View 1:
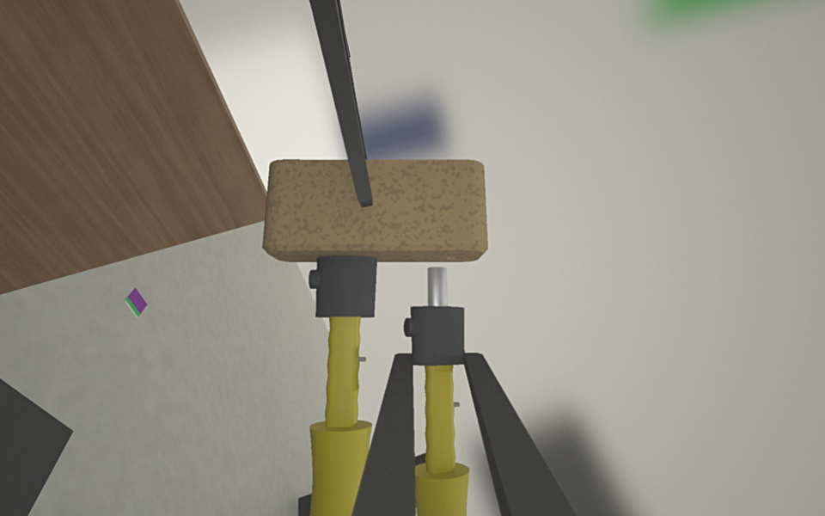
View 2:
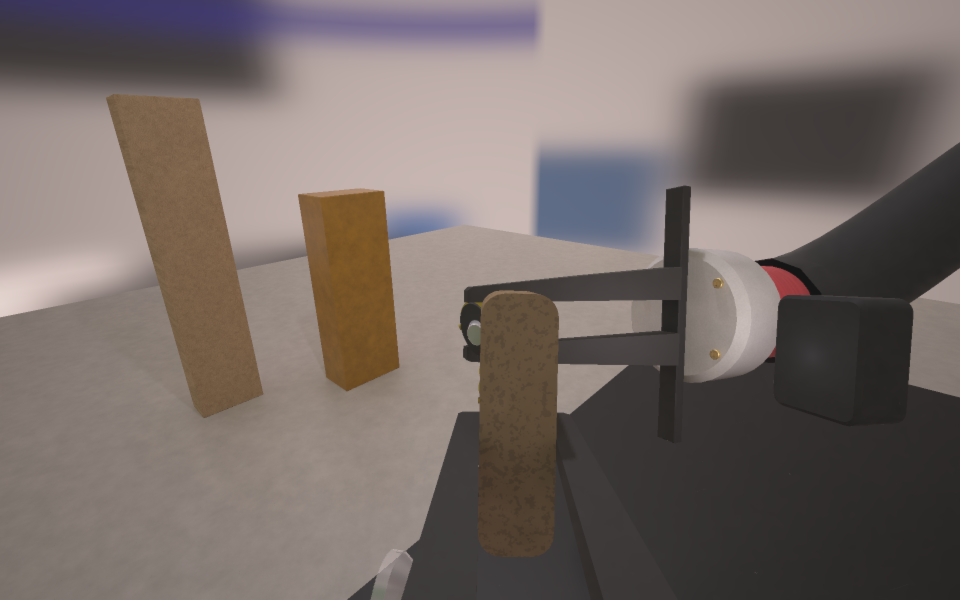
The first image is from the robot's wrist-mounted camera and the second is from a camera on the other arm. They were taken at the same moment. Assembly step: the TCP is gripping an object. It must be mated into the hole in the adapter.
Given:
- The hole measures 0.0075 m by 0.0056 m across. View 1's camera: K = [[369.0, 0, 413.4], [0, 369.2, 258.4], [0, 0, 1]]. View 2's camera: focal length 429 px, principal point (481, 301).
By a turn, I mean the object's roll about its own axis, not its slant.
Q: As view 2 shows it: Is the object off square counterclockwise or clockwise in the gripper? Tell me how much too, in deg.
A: Counterclockwise, 19°
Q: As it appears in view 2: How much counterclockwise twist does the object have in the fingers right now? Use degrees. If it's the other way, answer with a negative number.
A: +19
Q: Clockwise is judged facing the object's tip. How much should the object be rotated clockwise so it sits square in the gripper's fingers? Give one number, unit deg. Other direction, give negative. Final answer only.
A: +19
